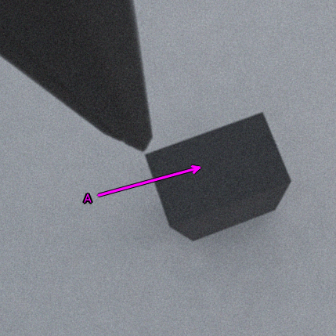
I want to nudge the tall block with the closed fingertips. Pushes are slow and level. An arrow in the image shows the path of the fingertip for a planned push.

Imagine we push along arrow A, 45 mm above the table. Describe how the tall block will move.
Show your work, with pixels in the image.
The push goes from (98, 195) to (199, 167).
In the image, it goes mostly right.
The center of mass is at (222, 187).
The push's line passes above the center of mass.
Pushing right, above the center of mass, turns it clockwise.
Answer: It slides, and turns clockwise by about 15° (seen from above).
